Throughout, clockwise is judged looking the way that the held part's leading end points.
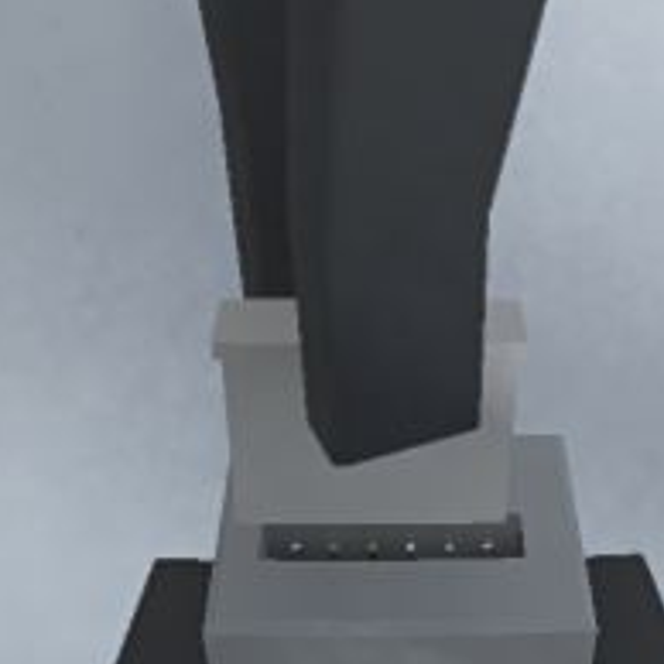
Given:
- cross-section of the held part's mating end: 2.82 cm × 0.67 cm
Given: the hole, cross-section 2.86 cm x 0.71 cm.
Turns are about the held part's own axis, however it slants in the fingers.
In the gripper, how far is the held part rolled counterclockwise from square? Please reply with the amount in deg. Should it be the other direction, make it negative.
-21
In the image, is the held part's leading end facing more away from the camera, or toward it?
Away
